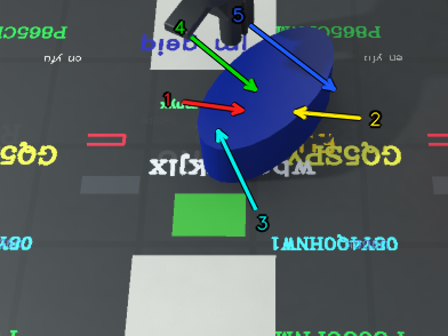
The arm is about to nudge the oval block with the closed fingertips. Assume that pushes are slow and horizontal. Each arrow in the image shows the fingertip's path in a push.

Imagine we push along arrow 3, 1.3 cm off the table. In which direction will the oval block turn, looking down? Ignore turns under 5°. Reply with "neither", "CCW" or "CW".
CW
